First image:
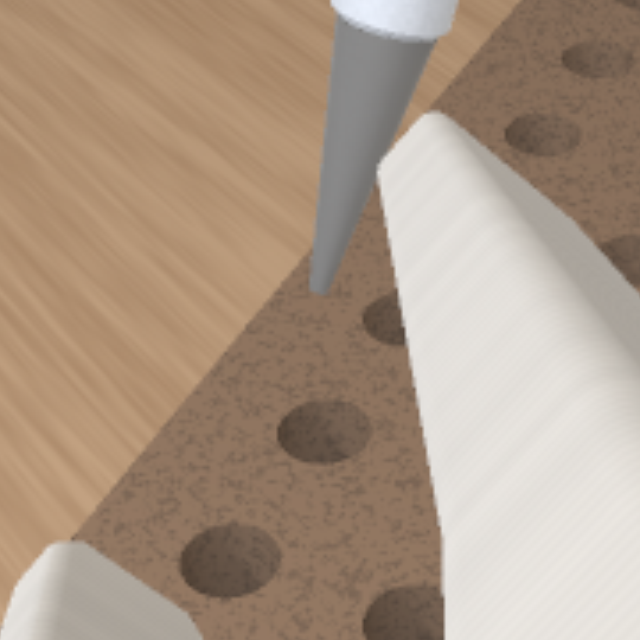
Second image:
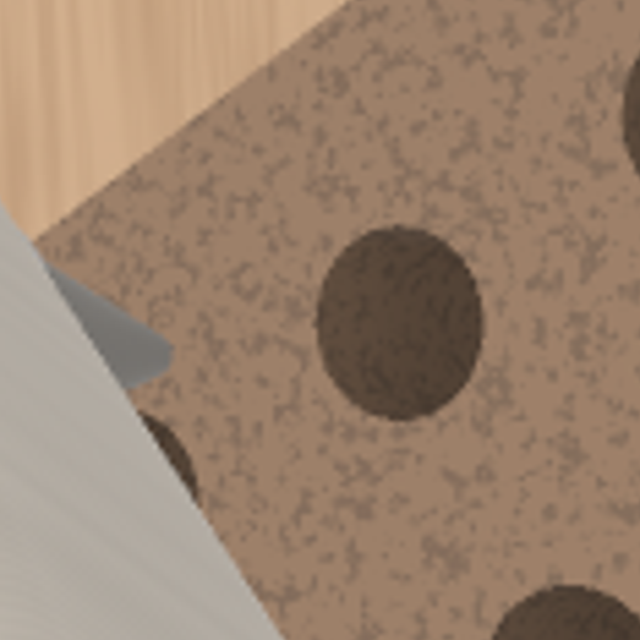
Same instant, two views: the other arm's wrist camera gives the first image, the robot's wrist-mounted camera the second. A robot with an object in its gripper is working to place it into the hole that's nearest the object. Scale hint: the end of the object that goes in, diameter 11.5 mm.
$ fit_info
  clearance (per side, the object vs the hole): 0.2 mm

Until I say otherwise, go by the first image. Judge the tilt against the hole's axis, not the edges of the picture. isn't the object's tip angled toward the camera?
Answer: yes

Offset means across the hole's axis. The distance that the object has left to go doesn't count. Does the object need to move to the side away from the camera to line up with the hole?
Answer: Yes

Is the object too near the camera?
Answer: Yes

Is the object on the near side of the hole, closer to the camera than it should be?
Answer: Yes

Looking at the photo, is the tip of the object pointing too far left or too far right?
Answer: It's pointing too far left.

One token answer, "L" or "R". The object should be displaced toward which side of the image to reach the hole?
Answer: L

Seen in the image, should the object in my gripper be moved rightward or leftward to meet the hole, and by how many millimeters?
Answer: Leftward, 0.8 mm
